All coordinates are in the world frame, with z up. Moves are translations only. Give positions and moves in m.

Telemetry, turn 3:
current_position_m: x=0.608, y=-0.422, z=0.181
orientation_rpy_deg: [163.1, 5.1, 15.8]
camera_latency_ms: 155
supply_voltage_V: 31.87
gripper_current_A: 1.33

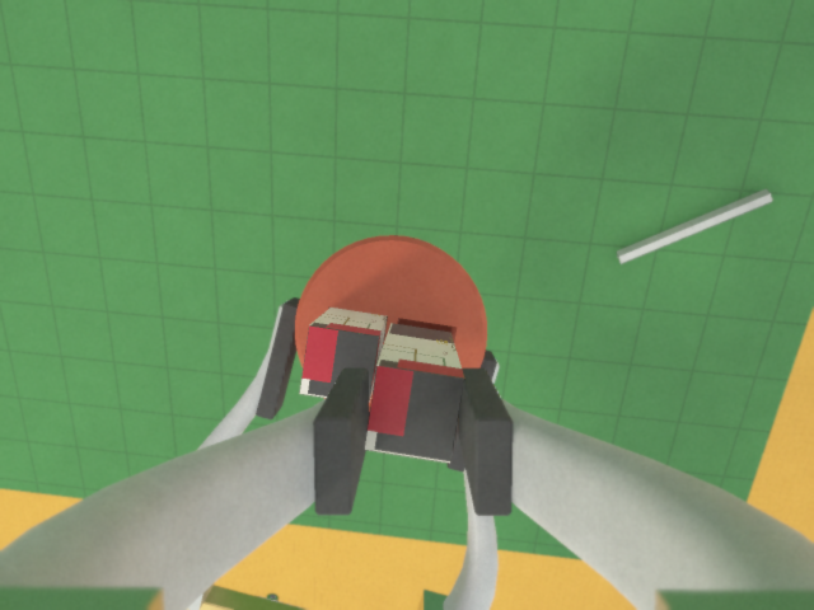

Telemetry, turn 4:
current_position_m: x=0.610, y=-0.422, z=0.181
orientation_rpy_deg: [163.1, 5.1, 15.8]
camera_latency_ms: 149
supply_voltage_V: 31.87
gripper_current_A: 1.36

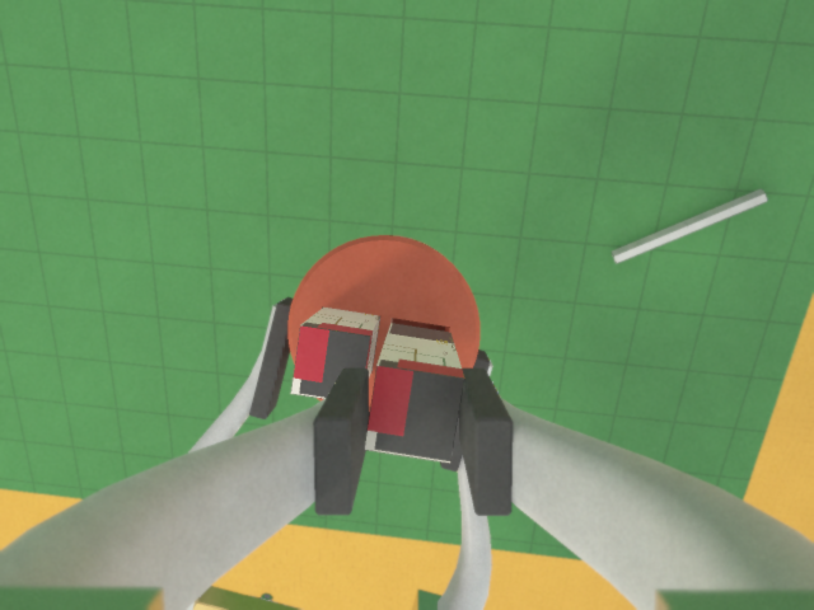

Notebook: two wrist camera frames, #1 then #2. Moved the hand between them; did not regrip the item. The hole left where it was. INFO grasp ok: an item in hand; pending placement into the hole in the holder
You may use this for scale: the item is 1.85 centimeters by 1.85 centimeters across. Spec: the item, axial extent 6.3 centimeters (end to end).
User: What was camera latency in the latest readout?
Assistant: 149 ms

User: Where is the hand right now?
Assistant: x=0.610, y=-0.422, z=0.181

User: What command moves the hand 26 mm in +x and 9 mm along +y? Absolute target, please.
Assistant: x=0.636, y=-0.413, z=0.181
